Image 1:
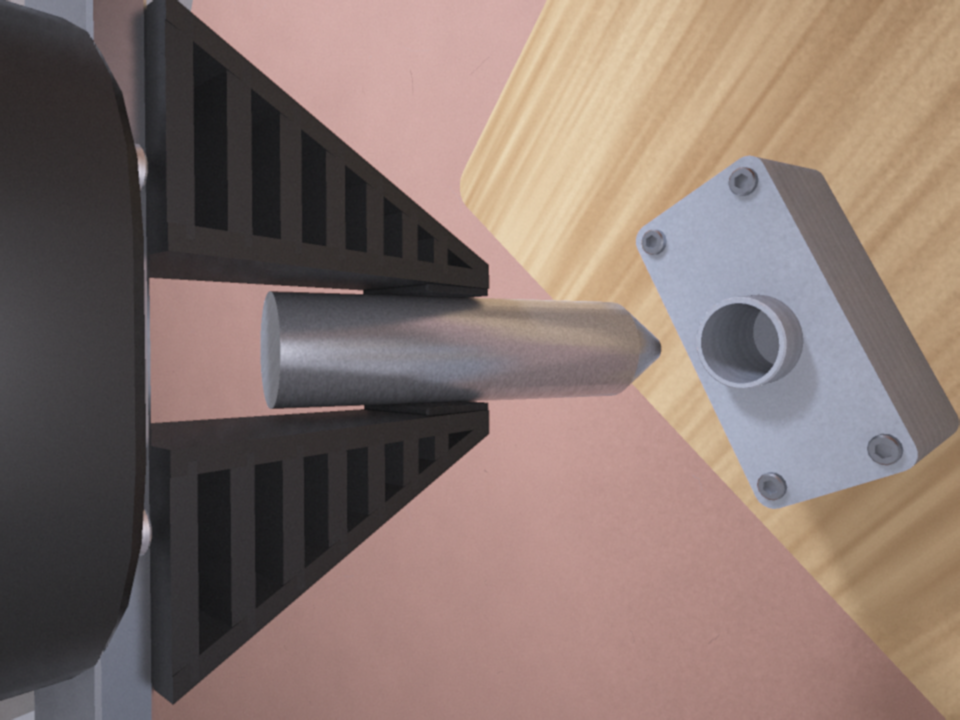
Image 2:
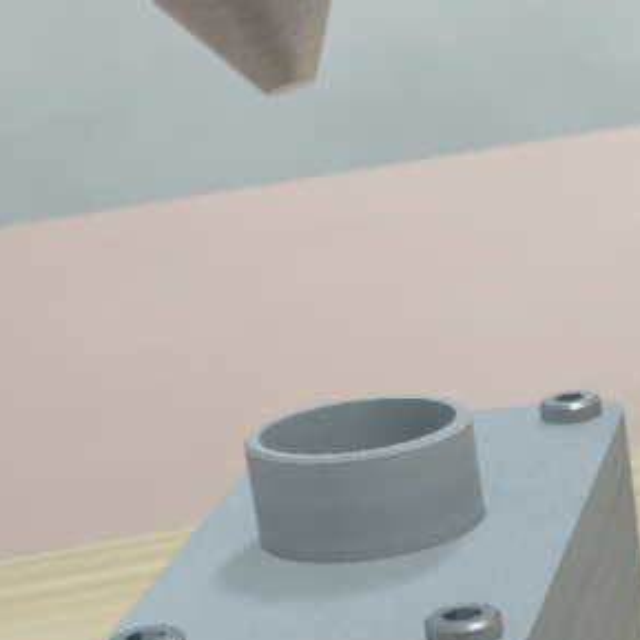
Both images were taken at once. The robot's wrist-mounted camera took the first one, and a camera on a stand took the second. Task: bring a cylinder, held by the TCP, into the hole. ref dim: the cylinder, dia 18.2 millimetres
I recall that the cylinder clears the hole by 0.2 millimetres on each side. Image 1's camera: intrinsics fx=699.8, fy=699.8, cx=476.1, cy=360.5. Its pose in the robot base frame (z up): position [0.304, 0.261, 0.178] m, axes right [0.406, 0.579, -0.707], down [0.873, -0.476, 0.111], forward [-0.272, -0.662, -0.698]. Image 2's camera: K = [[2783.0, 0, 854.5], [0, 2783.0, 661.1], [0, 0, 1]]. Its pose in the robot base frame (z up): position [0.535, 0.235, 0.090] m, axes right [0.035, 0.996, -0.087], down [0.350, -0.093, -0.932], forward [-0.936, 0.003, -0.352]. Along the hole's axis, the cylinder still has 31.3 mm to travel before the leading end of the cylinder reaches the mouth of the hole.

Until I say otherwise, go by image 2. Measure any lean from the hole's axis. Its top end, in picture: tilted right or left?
left
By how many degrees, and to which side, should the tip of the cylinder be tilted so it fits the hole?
11° to the left
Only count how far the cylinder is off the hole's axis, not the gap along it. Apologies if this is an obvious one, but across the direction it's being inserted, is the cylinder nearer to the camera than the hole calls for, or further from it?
further
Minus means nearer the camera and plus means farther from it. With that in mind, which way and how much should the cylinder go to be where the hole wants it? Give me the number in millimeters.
-3.4 mm
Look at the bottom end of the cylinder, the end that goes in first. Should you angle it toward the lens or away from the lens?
away
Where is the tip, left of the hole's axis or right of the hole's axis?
left
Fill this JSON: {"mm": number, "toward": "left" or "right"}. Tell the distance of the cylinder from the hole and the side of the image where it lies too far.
{"mm": 1.3, "toward": "left"}
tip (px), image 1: (653, 348)
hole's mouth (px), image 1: (738, 343)
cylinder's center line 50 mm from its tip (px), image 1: (421, 349)
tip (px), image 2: (290, 87)
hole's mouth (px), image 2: (357, 425)
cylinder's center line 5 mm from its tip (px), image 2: (271, 34)
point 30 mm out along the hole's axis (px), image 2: (308, 105)
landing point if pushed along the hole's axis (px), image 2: (342, 418)
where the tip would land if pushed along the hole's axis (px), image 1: (725, 335)
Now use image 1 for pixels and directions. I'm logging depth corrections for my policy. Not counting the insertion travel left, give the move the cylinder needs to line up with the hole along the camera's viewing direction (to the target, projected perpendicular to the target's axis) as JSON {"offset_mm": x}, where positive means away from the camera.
{"offset_mm": -2.8}
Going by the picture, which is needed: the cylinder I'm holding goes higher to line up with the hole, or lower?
lower
